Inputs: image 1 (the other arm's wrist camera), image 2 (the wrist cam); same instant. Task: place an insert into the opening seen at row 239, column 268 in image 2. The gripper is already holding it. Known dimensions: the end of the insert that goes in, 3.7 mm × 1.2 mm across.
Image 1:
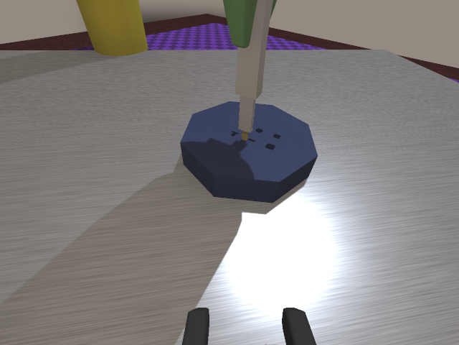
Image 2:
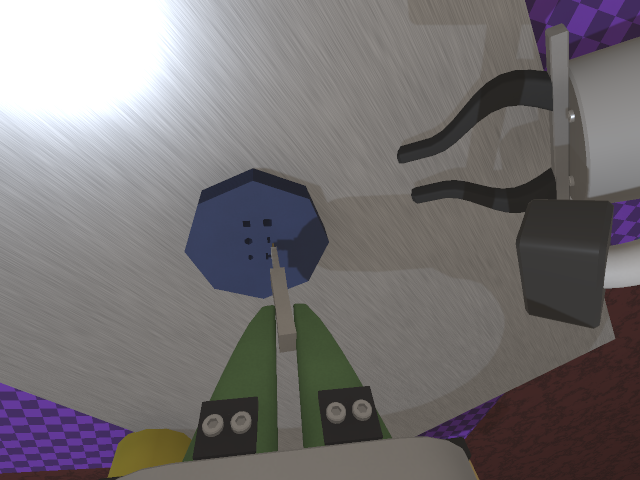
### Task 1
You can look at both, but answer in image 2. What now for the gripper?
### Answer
Swing the insert's back end 2.7° left, pivoting on its tip. Move the insert 2.1 mm left and 3.5 mm to the near side. Then push it straight in.
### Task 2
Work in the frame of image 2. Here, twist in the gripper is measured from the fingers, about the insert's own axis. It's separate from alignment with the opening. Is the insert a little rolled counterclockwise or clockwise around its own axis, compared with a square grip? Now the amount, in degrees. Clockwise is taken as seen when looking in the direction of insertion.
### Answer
Hard to tell from this view: somewhere between 21.0° clockwise and 16.0° counterclockwise. A closer look or another angle would help.
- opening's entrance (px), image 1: (251, 140)
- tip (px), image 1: (244, 139)
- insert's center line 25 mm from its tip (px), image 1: (247, 99)
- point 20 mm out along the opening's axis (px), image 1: (256, 108)
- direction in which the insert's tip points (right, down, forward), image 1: [-0.01, 0.67, 0.74]
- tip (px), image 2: (272, 244)
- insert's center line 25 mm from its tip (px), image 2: (277, 272)
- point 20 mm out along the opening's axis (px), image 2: (269, 261)
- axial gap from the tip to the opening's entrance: 0.2 mm
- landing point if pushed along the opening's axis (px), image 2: (272, 244)
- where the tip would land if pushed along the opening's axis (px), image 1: (244, 140)
